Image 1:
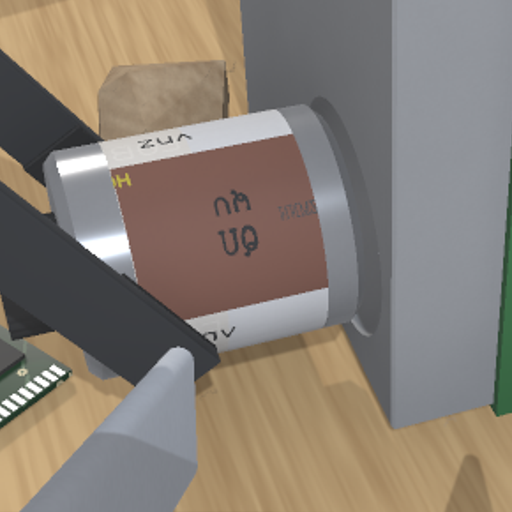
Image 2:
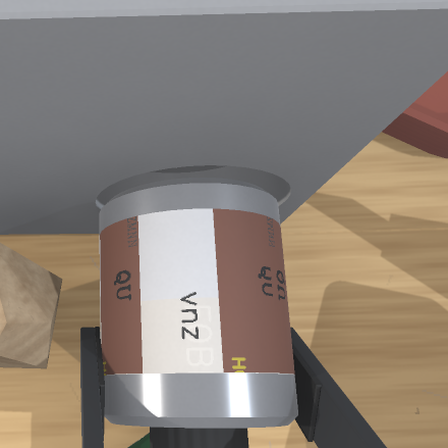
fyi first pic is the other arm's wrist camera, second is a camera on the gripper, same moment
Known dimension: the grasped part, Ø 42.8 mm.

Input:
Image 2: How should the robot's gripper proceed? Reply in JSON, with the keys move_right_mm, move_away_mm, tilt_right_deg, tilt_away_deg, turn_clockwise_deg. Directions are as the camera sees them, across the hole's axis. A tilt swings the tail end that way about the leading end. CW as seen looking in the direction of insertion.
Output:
{"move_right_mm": 1.1, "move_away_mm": 0.9, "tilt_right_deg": 0, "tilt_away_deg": 0, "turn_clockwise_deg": 0}
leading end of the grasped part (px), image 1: [332, 211]
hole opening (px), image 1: [341, 217]
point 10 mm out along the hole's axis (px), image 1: [291, 227]
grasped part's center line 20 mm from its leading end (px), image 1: [231, 233]
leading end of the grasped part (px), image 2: [185, 205]
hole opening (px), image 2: [190, 201]
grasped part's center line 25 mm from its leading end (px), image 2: [191, 306]
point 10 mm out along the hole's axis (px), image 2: [192, 240]
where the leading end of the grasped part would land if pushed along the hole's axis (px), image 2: [185, 200]
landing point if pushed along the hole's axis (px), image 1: [339, 210]
